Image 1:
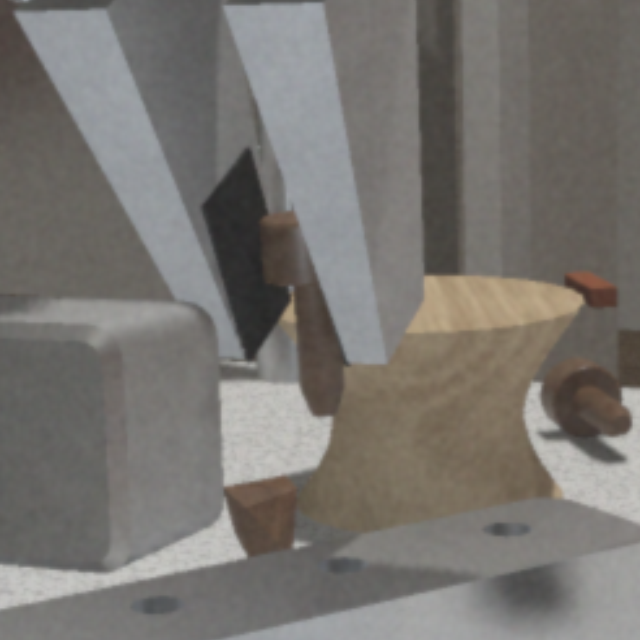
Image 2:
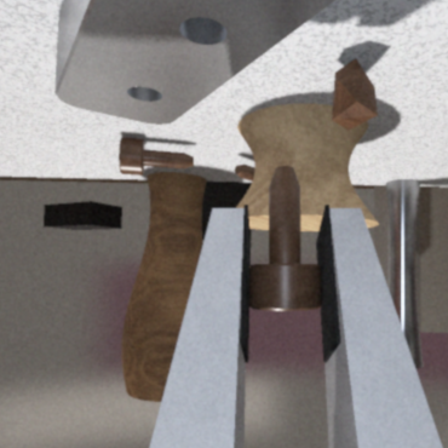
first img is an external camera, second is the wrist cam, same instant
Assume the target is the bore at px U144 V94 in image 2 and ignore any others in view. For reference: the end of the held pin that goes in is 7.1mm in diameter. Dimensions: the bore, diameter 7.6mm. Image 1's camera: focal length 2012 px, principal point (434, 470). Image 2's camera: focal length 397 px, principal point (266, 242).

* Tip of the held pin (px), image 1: (324, 413)
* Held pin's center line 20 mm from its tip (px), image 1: (315, 289)
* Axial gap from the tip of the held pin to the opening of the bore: 1.55 cm
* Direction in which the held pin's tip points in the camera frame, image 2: [0.00, -1.00, 0.09]
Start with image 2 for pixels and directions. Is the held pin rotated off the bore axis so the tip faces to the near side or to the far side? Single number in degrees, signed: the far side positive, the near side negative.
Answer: 2
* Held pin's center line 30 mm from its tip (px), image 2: (285, 300)
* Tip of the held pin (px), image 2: (284, 168)
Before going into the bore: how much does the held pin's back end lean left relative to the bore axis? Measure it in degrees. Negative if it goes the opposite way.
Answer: -1
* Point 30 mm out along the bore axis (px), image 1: (505, 337)
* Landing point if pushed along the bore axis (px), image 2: (285, 102)
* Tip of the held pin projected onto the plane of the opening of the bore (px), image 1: (327, 507)
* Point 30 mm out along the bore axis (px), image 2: (139, 227)
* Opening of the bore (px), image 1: (507, 529)
